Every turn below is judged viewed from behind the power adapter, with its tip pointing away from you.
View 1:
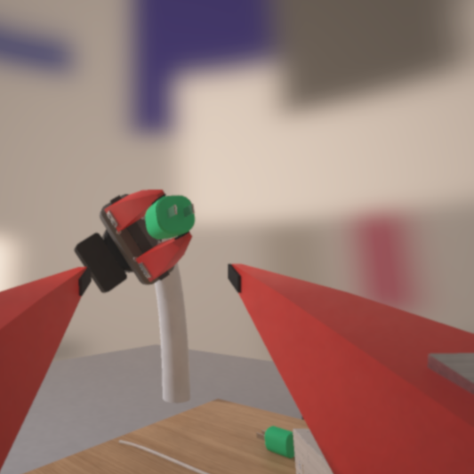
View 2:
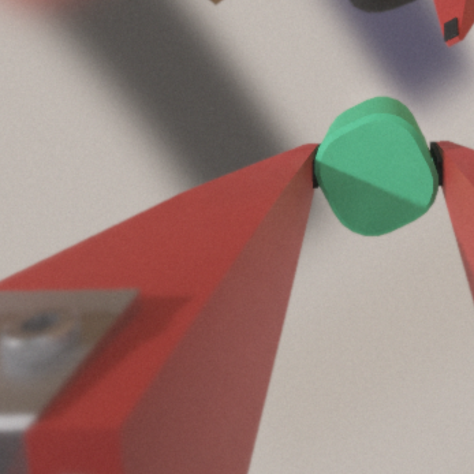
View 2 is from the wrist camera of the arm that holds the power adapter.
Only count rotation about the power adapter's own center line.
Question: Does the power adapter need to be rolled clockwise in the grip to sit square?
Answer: yes
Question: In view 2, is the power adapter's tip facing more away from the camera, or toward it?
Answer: away
